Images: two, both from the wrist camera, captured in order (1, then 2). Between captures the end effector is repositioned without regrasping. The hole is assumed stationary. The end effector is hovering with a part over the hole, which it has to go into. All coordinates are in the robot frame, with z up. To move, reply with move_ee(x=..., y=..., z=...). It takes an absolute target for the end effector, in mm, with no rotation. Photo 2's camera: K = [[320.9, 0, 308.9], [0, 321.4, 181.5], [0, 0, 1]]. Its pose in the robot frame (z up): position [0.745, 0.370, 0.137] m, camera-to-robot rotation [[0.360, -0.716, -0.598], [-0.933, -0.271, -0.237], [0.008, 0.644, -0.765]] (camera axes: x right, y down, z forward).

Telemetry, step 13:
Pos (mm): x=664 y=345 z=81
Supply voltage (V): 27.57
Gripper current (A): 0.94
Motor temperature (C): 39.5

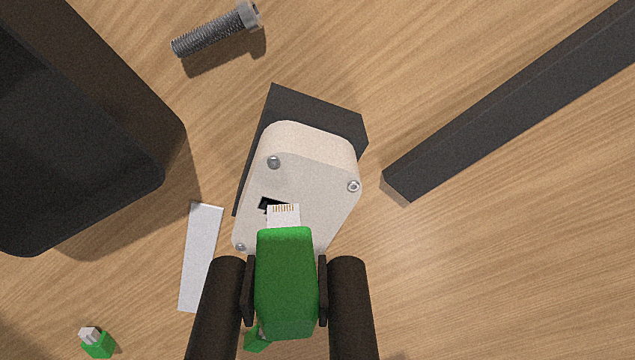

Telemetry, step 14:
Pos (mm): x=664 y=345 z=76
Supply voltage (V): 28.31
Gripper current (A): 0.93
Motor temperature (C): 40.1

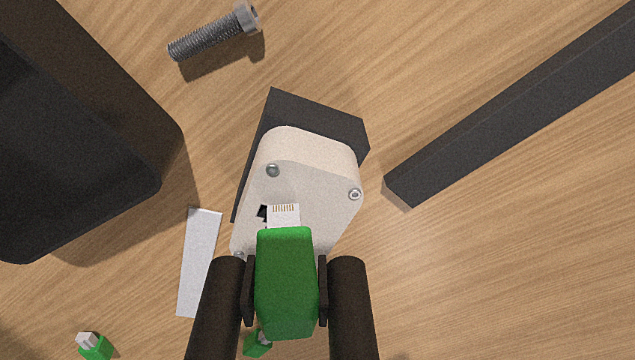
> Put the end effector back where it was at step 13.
move_ee(x=664, y=345, z=81)
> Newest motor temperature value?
40.1 C
